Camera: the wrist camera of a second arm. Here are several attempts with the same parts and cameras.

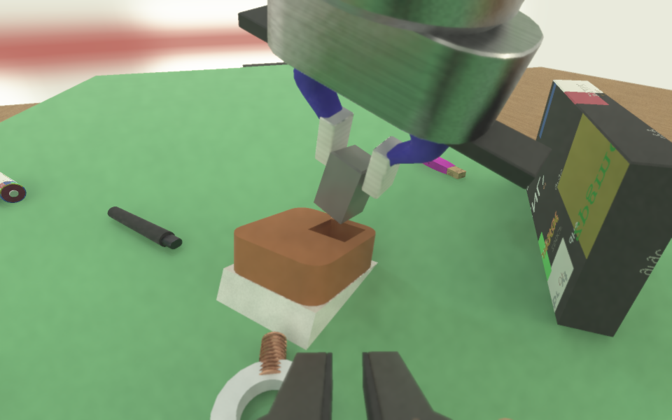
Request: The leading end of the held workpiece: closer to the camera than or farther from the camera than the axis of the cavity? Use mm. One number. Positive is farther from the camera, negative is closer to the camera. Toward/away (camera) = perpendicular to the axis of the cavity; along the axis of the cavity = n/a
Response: 9
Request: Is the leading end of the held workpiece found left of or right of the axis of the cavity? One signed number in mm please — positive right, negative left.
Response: -1
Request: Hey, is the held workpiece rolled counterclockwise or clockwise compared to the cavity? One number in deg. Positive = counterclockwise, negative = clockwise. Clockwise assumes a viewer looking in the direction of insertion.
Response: -4
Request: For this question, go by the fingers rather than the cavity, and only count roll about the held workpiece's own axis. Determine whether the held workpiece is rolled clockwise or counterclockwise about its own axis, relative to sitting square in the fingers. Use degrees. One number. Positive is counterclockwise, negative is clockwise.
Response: -4
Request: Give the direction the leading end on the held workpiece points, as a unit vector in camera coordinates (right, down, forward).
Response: [-0.30, 0.75, 0.59]

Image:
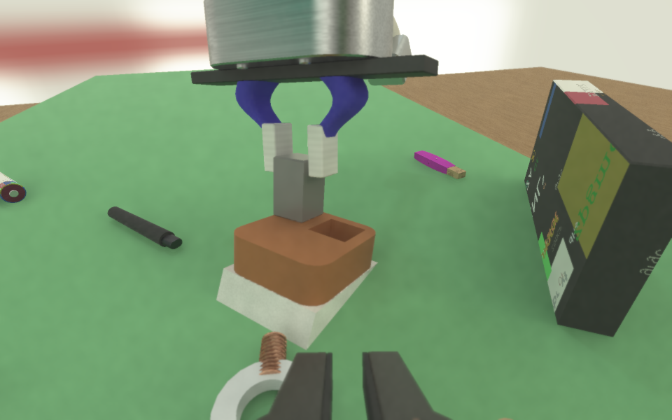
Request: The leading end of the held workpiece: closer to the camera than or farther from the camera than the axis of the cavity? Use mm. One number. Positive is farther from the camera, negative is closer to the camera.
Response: 13
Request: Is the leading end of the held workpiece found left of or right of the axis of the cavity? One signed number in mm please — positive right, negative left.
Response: -20
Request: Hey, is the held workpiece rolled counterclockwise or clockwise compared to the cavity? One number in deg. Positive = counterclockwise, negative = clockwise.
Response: 0
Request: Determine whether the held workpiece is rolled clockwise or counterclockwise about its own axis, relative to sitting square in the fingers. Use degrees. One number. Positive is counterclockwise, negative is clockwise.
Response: -1
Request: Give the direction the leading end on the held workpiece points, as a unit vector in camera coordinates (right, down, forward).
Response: [-0.06, 0.95, 0.31]

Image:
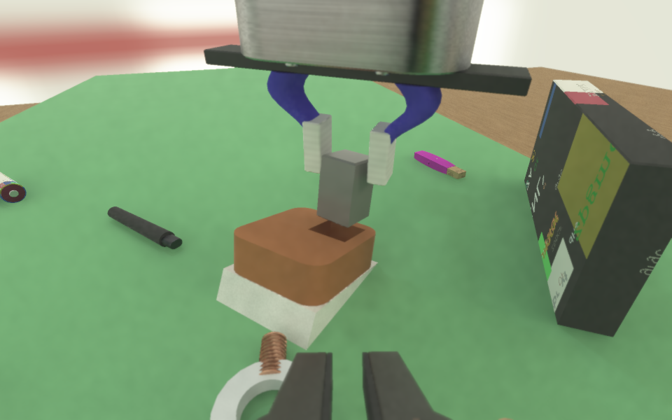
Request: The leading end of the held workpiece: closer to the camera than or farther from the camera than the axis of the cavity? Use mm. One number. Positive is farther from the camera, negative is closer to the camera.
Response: 2
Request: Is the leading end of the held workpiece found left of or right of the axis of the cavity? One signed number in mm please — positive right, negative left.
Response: 2
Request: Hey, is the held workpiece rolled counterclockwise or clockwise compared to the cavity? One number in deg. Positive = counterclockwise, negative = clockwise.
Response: -3
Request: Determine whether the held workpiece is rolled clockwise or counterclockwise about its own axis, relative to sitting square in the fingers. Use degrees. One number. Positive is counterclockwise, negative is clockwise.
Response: -15
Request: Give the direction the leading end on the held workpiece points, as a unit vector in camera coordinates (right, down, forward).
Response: [-0.10, 0.91, 0.41]

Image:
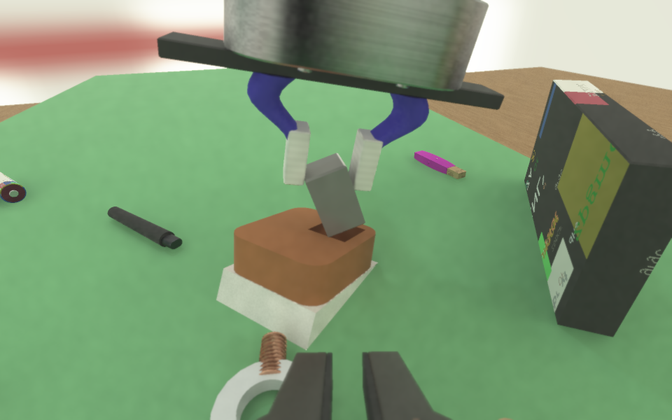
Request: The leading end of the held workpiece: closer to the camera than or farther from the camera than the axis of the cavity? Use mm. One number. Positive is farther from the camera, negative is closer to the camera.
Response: -1
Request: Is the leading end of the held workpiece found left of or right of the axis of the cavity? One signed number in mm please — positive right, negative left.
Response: 2
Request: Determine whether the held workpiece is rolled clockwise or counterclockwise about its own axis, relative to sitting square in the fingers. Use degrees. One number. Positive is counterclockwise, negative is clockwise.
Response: 2
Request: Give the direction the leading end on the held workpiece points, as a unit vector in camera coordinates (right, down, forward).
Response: [0.30, 0.81, 0.50]

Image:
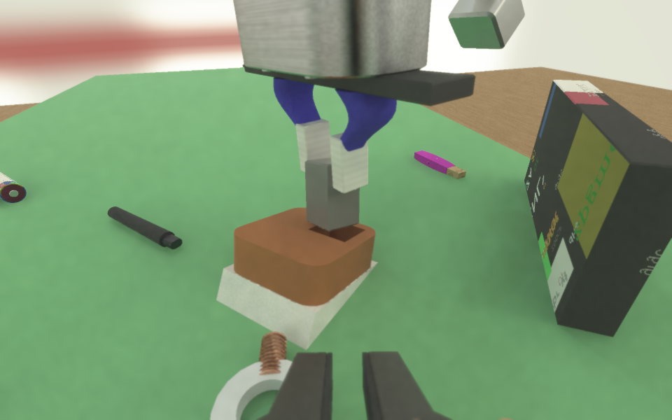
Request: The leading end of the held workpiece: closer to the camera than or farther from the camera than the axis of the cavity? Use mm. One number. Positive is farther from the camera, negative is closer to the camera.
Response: 1
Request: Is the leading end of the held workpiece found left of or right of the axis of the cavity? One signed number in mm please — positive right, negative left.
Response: -3
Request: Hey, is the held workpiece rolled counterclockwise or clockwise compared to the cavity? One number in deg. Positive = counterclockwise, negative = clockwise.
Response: -21
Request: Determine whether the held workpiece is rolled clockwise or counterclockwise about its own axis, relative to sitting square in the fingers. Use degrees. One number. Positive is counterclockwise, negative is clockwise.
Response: 0
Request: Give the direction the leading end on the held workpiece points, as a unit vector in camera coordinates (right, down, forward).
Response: [0.00, 0.96, 0.29]

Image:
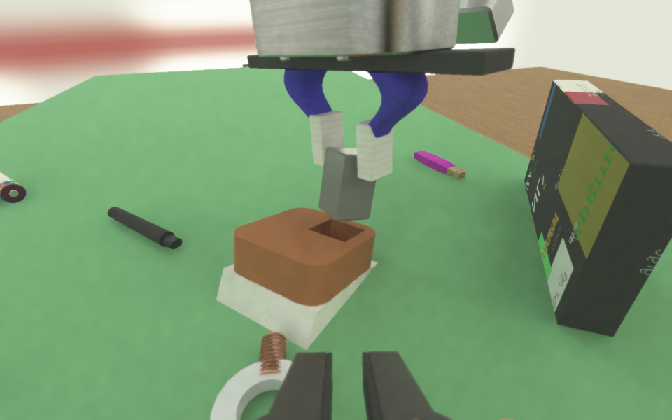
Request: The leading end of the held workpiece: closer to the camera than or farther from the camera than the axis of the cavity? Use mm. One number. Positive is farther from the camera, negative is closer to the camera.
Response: 2
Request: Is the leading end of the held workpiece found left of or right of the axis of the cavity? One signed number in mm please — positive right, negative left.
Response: 2
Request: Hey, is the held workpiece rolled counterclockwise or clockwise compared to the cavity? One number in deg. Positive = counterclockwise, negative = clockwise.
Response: -29
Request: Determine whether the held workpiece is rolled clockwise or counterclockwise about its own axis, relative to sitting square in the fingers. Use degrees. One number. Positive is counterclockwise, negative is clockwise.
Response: -14
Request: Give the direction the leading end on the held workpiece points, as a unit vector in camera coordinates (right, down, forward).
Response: [-0.14, 0.94, 0.32]

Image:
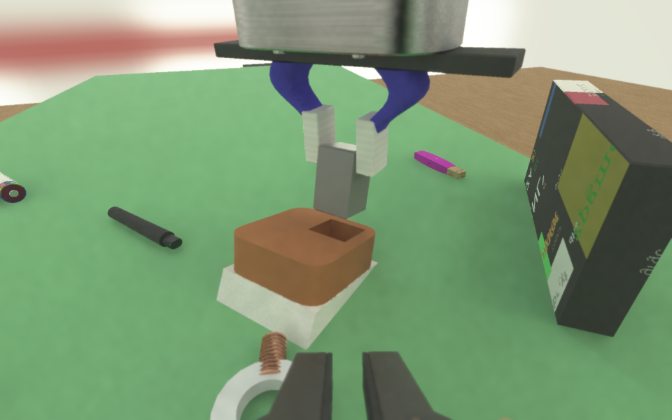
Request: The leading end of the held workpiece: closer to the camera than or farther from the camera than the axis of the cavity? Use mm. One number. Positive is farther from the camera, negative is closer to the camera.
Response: 0
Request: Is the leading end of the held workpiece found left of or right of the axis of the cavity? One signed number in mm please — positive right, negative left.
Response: 0
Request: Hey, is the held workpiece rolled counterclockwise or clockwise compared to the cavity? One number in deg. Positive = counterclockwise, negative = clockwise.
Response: 0
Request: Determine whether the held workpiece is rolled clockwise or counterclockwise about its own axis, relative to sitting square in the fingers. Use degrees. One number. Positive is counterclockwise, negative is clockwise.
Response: 0
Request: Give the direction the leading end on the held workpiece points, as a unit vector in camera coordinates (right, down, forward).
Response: [-0.11, 0.94, 0.33]
